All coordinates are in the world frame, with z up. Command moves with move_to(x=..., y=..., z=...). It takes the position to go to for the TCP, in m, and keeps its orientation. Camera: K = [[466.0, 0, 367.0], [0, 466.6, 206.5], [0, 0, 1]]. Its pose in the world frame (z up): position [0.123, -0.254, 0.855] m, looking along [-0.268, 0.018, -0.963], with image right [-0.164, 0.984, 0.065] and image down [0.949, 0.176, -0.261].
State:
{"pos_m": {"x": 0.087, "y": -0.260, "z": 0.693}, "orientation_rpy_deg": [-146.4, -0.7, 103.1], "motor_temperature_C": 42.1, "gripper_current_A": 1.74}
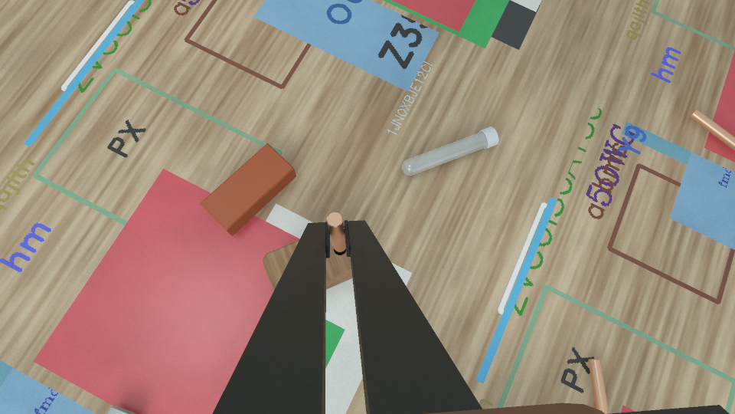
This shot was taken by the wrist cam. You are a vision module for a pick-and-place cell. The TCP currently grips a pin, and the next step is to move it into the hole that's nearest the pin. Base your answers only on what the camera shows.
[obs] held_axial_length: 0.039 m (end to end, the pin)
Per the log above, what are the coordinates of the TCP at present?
{"x": 0.087, "y": -0.260, "z": 0.693}

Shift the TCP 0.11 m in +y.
move_to(x=0.087, y=-0.150, z=0.693)
